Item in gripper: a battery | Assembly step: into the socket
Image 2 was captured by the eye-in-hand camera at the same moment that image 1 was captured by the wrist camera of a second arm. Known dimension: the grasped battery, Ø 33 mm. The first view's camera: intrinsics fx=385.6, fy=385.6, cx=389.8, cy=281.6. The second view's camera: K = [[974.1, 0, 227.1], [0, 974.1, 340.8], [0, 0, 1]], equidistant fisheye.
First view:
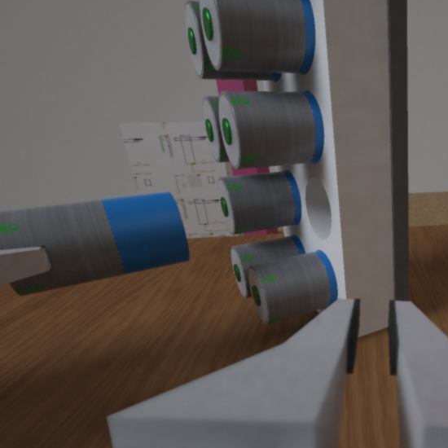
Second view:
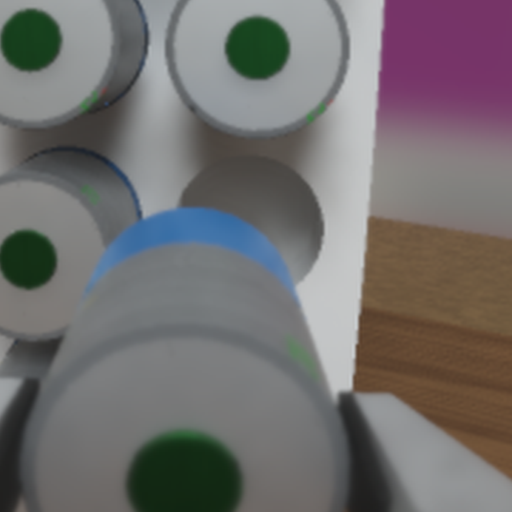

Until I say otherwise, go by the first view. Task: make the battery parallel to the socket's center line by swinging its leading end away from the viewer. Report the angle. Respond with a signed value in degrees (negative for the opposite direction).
-3
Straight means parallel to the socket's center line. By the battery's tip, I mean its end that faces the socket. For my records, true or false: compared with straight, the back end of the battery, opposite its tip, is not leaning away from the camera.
True
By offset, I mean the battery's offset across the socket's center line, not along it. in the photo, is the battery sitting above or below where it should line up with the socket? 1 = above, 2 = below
1
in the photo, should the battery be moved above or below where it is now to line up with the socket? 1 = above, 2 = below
2
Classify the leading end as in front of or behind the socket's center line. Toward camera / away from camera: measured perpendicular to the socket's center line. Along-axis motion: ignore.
Behind
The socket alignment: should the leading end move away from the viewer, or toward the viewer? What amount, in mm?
7.7 mm toward
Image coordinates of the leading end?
(179, 227)
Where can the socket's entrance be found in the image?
(317, 209)
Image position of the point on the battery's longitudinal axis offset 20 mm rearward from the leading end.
(129, 235)
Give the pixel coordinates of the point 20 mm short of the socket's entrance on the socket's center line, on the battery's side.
(282, 214)
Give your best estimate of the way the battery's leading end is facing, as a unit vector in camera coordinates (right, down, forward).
[0.80, -0.26, 0.55]
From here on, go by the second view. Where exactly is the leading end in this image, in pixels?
(191, 310)
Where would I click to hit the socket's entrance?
(248, 229)
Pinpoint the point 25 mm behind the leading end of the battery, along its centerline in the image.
(189, 362)
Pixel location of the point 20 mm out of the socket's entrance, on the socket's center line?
(246, 248)
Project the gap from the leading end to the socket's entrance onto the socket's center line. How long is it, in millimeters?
67.3 mm
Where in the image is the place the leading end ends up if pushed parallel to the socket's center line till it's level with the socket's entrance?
(213, 228)
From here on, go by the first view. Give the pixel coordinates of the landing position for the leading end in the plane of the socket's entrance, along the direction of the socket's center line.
(312, 207)
